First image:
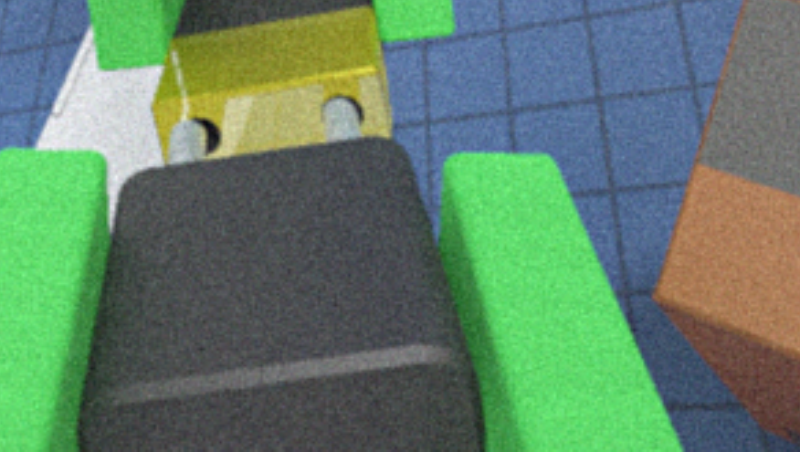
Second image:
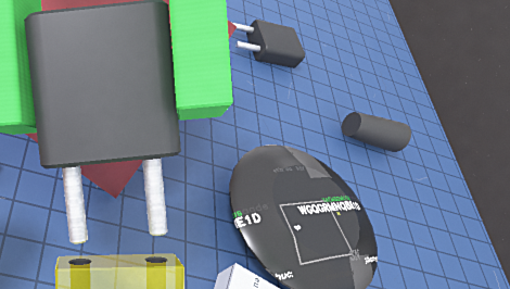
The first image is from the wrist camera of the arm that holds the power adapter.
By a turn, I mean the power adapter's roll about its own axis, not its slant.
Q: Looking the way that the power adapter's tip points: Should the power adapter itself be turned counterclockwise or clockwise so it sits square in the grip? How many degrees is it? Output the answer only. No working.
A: 8.9 deg clockwise
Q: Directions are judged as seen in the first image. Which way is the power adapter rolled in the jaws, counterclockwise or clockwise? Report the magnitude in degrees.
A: 8.9 deg counterclockwise
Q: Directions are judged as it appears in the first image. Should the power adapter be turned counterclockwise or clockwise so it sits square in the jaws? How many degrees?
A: 8.9 deg clockwise
